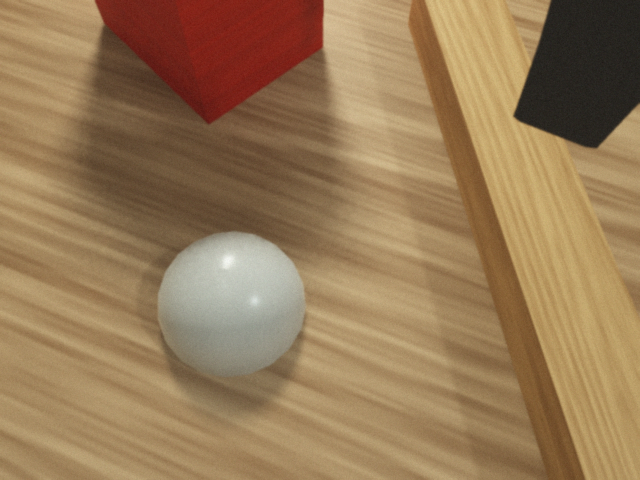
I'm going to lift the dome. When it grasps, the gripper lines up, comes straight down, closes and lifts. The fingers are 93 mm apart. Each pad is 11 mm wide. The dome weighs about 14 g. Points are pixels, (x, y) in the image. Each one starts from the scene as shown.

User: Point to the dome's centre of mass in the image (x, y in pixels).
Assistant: (229, 294)

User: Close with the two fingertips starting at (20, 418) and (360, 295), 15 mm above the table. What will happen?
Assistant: A finger catches its edge, and pushes it aside.

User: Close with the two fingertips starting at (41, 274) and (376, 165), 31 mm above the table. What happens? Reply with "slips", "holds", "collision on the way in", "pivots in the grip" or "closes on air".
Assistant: closes on air
